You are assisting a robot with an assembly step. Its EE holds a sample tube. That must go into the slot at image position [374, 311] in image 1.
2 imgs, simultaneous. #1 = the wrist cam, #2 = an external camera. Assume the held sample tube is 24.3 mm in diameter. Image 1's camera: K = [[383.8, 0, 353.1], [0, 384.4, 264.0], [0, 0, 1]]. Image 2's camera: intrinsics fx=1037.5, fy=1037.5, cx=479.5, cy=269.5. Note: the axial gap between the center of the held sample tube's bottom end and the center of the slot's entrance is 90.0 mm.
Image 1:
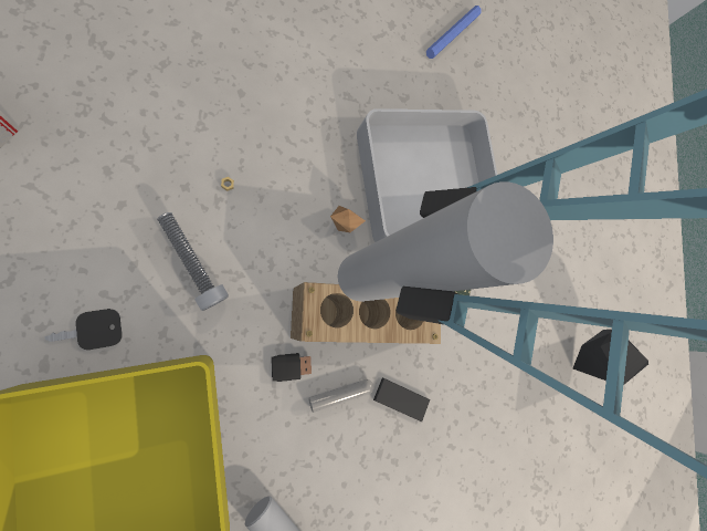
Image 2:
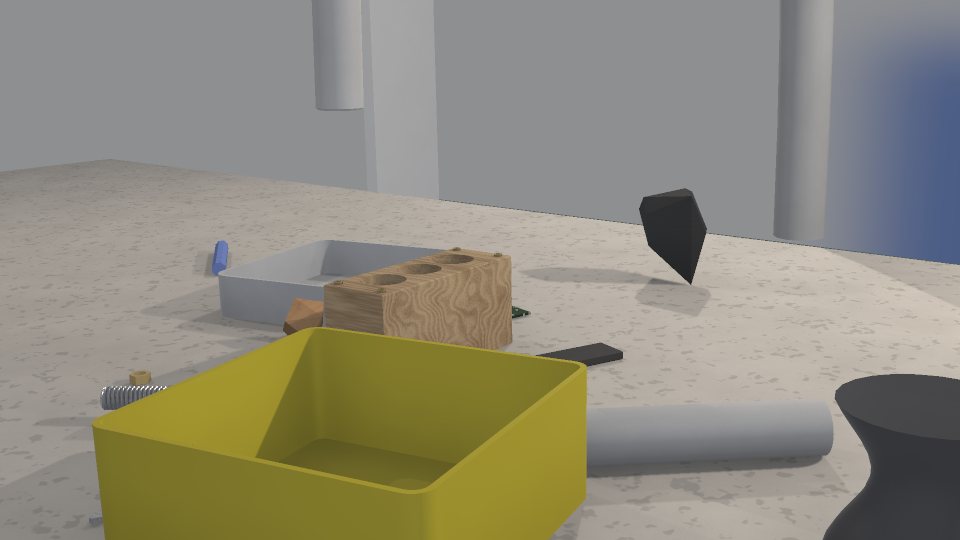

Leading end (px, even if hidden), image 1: (360, 277)
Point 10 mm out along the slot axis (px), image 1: (379, 311)
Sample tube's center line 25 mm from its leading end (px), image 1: (378, 271)
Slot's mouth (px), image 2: (418, 269)
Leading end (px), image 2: (339, 109)
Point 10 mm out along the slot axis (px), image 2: (418, 251)
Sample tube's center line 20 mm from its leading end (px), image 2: (338, 69)
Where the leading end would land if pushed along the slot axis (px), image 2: (348, 281)
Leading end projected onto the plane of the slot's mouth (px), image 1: (321, 290)
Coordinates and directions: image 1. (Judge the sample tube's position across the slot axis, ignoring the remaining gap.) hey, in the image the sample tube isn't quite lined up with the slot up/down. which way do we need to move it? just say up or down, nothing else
down
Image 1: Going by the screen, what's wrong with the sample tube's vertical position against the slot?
It's high
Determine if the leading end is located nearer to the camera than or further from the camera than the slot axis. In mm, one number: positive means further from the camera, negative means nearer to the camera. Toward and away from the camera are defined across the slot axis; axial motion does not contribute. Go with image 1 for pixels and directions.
-37.6
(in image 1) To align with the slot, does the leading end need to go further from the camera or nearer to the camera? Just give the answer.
Further
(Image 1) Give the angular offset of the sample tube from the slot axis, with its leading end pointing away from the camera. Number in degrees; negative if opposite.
-1
